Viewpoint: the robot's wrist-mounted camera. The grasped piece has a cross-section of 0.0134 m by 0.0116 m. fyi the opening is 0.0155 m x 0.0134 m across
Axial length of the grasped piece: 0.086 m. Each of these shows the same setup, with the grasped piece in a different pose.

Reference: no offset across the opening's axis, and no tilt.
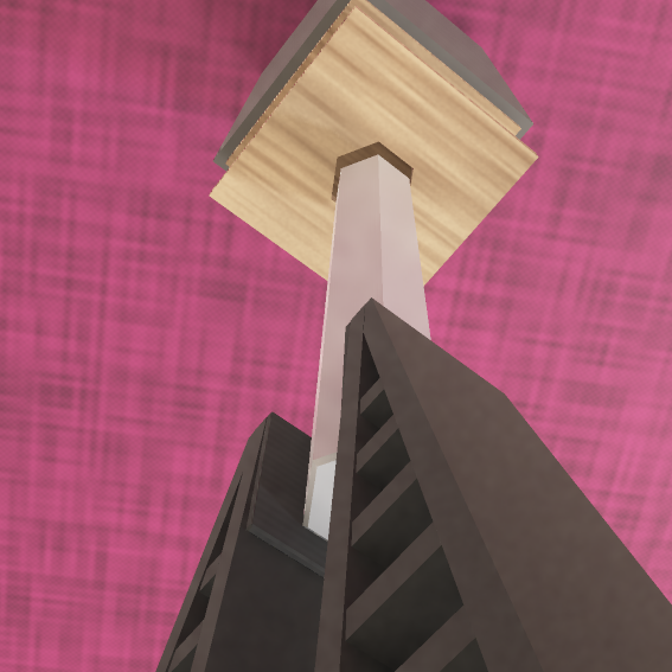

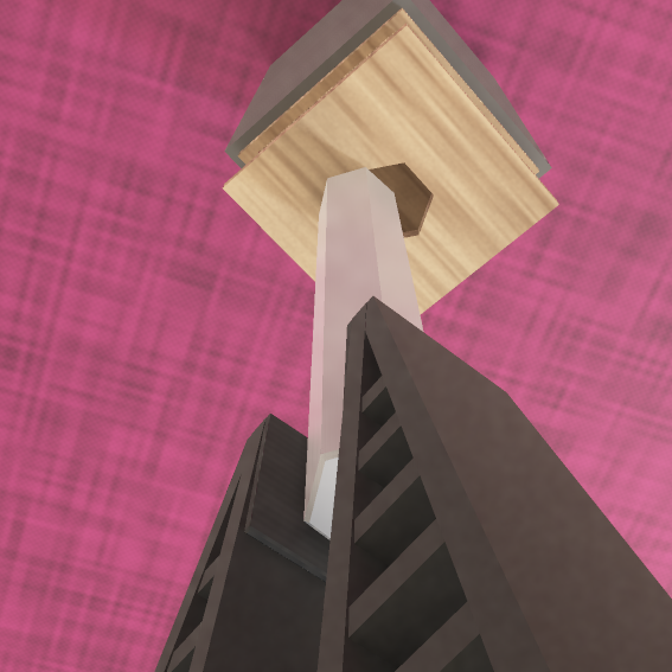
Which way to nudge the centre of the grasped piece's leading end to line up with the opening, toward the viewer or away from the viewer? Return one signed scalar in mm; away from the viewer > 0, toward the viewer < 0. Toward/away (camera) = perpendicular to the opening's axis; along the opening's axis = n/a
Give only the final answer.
0.3
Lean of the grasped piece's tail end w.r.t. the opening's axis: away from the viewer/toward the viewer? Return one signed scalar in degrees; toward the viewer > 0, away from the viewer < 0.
1.5
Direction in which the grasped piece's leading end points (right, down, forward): [-0.07, -0.34, 0.94]
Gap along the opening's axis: 0.4 mm

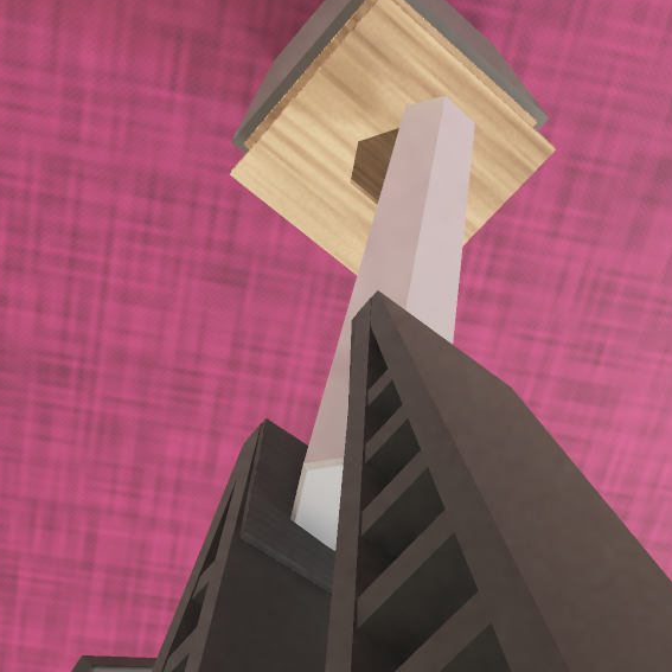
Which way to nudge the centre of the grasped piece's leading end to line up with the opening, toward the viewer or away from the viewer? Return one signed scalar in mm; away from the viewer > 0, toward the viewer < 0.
7.7
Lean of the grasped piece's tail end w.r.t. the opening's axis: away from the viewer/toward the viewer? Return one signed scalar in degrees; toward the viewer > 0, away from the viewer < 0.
-6.5
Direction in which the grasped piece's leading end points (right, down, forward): [0.11, -0.48, 0.87]
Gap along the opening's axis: 8.6 mm

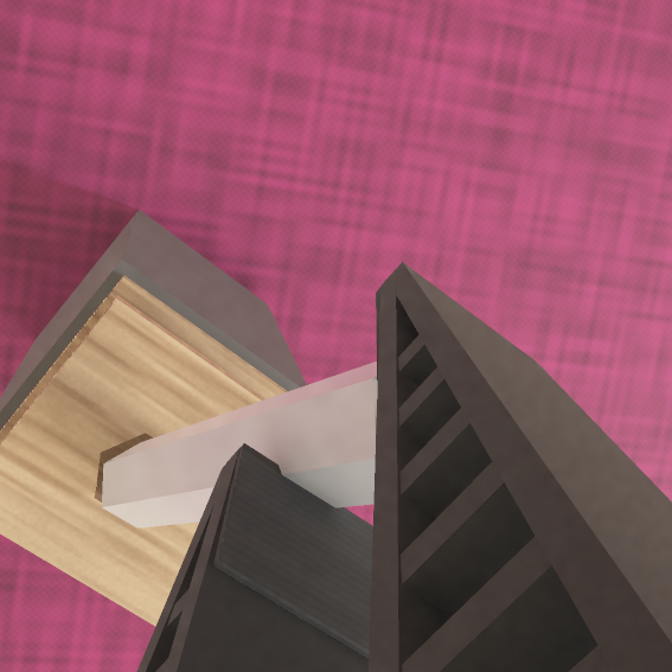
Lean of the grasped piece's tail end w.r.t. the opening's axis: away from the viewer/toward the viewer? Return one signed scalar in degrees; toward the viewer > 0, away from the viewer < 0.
26.3
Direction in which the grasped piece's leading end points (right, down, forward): [-0.53, 0.27, 0.80]
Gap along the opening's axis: 3.0 mm

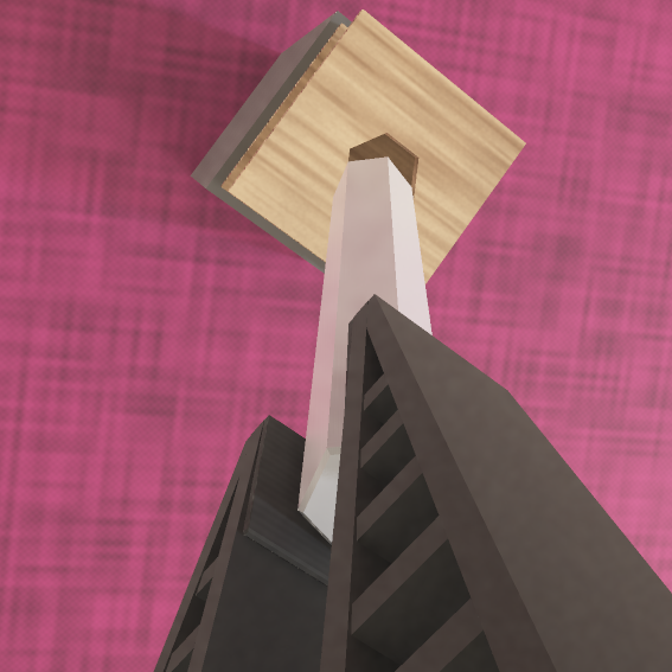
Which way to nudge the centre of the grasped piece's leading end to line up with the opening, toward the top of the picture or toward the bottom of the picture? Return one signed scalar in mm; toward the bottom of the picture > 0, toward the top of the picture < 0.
-2.5
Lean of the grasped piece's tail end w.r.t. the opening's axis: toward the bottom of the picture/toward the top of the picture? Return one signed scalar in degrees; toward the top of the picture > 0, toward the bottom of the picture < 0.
-15.3
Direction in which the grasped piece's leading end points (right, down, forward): [-0.03, -0.36, 0.93]
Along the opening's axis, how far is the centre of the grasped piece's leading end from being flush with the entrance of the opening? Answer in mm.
Hard to tell from nearly end-on: about 11 to 30 mm. A look from the side would help.

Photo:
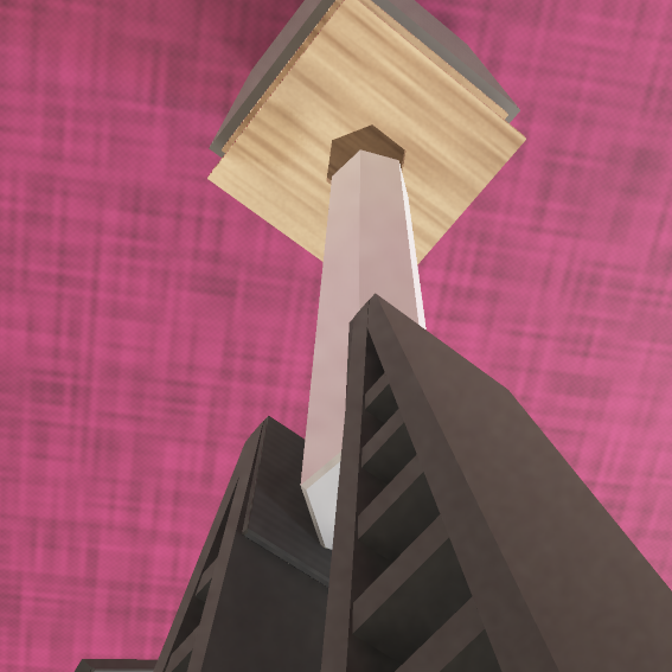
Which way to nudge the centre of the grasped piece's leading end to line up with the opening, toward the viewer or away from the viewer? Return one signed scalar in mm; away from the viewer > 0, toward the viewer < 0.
-0.6
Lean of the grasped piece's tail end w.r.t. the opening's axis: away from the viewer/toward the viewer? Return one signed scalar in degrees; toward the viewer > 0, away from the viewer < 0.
-1.4
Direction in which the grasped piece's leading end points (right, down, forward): [-0.04, -0.37, 0.93]
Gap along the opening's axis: 10.5 mm
